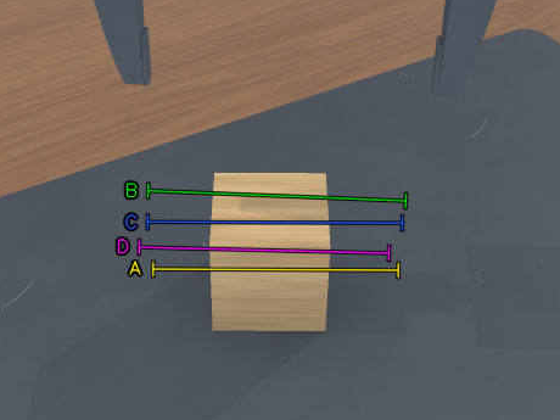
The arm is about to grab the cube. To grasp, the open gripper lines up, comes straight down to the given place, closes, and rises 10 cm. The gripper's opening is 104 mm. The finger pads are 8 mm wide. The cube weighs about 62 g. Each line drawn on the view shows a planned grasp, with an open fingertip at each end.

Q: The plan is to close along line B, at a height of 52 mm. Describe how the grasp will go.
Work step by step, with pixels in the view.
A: Open fingertips: (148, 190) and (405, 200)
Way in: clear.
Between the pads: nothing. They close 5 mm short of it.
Answer: The fingers miss it, and close on air.
